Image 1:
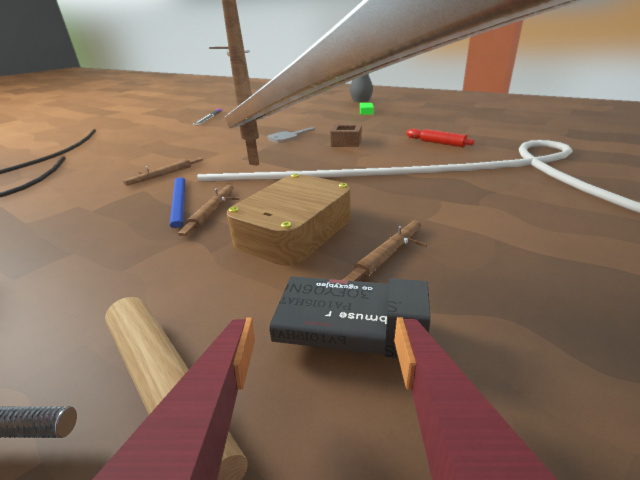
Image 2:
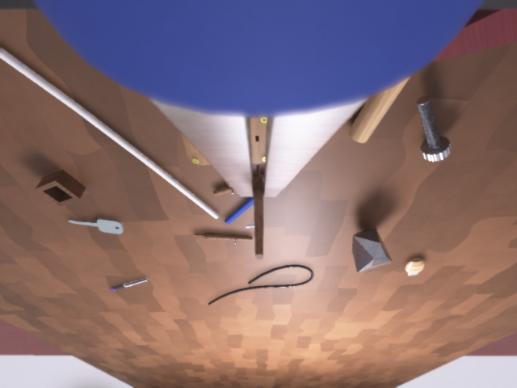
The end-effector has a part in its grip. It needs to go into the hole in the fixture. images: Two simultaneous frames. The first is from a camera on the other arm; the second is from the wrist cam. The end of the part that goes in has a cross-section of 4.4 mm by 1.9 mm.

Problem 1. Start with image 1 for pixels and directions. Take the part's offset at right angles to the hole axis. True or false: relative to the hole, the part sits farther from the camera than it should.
True
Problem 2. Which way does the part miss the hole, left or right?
left
